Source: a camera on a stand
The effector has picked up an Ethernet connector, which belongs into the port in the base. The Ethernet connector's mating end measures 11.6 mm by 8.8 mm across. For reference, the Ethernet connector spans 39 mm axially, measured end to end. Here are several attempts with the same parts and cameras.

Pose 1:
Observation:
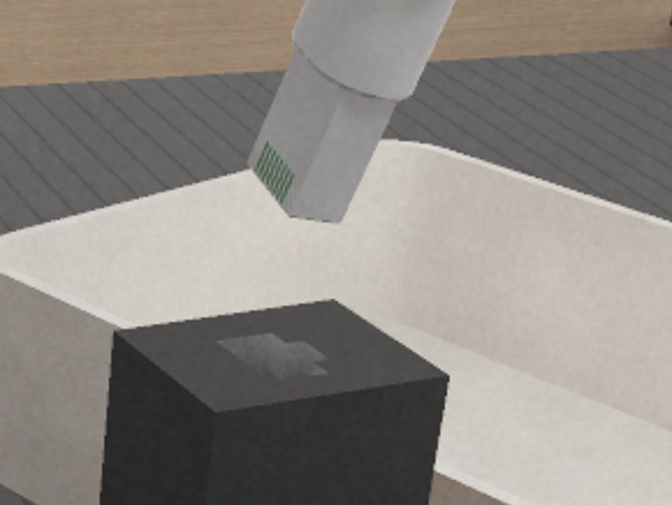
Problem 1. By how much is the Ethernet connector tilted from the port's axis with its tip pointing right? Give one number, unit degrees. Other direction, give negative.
-16

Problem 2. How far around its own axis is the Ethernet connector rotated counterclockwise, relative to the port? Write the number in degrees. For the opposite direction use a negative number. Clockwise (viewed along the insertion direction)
-5
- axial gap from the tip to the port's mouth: 19 mm

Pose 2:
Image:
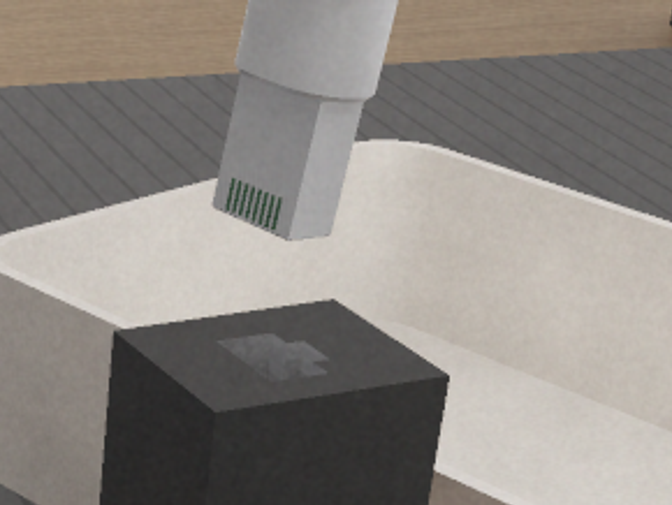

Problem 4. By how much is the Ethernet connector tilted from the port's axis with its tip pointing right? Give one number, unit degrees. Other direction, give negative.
-6

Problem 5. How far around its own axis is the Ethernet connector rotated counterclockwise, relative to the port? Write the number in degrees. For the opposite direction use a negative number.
15
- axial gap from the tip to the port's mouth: 17 mm

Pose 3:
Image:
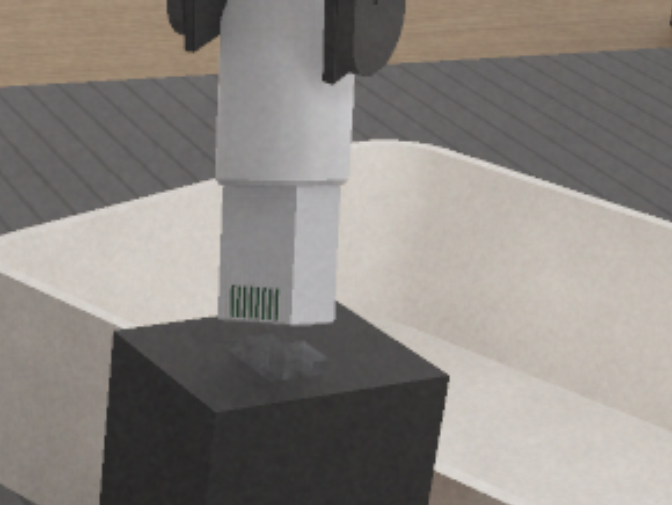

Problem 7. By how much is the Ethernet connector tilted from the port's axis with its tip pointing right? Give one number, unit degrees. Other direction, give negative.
4

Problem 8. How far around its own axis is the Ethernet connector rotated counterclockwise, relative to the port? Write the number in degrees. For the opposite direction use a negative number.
13
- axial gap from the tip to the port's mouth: 4 mm

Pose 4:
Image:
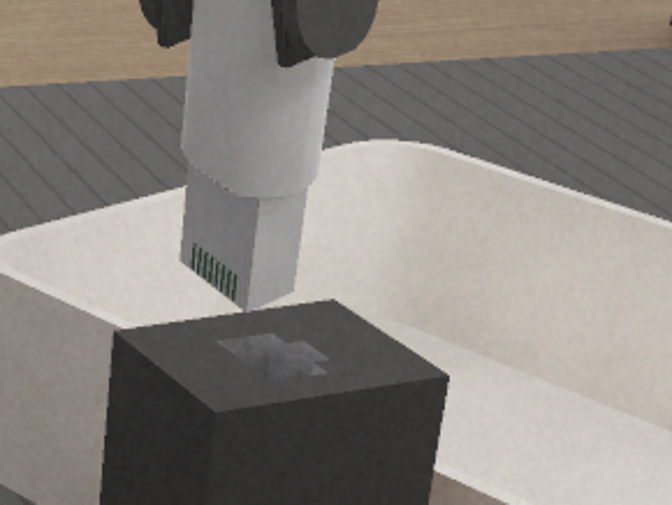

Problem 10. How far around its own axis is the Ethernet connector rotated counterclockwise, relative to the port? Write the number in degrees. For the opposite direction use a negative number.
11
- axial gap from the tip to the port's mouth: 10 mm

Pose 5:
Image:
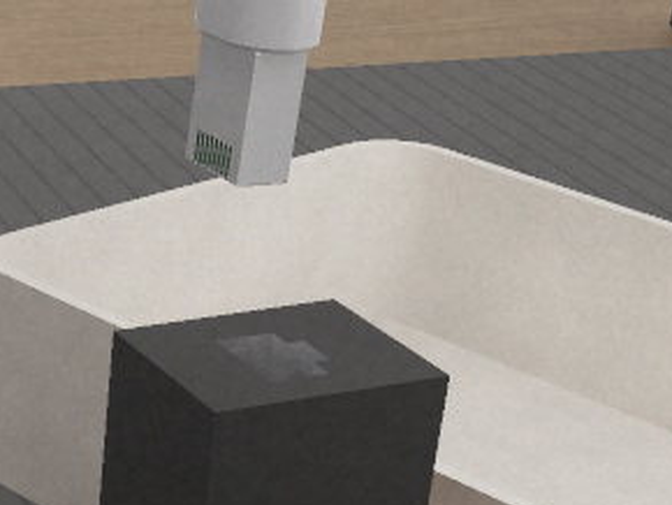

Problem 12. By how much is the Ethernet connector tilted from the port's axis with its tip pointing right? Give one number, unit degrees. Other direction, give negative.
-2

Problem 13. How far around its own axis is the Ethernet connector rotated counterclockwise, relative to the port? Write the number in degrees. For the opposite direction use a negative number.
1
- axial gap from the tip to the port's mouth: 17 mm

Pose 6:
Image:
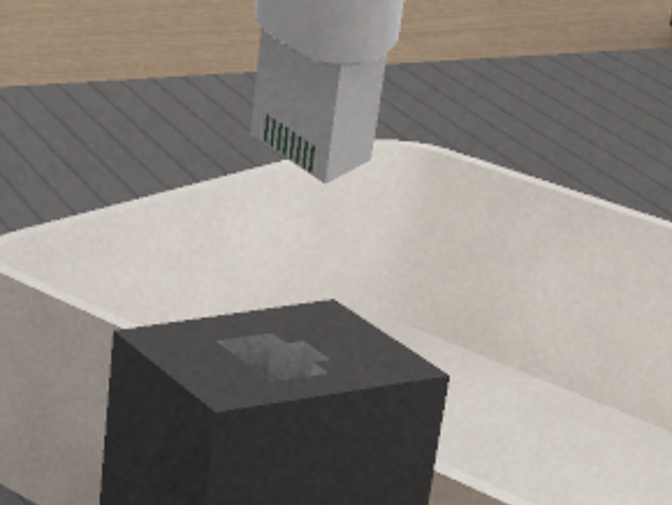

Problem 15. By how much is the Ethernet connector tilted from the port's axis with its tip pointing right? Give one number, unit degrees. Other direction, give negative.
0

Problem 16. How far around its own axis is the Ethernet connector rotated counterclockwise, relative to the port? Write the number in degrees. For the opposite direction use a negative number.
14
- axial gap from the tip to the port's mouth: 24 mm

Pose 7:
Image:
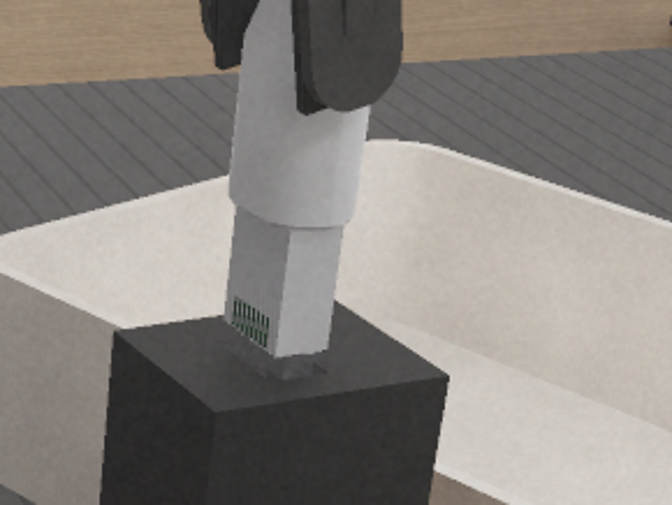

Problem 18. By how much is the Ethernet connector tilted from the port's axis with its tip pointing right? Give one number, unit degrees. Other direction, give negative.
0

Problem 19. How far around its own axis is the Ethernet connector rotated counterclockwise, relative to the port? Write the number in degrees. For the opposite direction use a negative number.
0
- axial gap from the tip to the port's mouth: 2 mm

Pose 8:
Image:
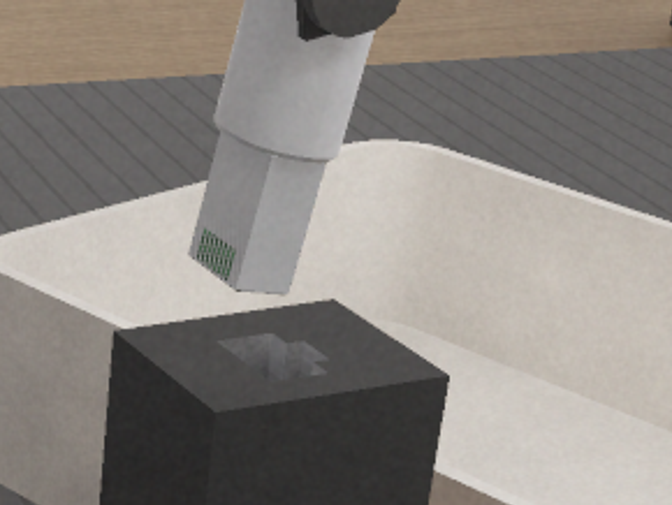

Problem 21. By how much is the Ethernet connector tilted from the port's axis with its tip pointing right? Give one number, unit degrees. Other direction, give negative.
-9

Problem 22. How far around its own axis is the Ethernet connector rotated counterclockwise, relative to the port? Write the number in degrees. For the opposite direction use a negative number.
-3
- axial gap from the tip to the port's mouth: 10 mm
